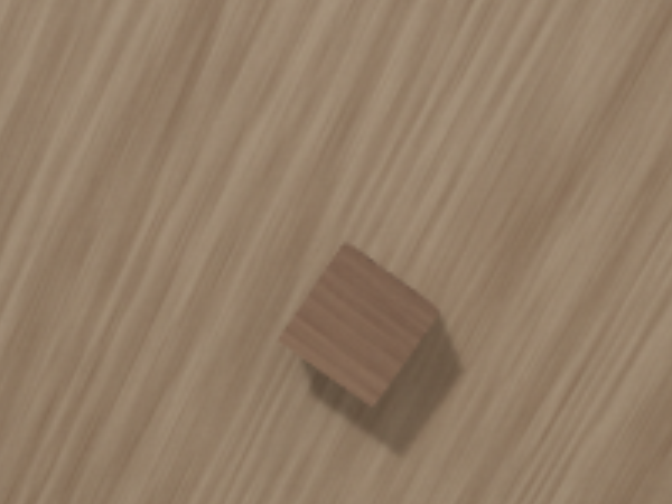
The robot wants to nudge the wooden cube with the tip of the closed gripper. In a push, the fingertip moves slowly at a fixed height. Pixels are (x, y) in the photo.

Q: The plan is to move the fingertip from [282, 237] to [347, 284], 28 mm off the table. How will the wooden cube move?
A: It slides, and turns clockwise by about 25° (seen from above).
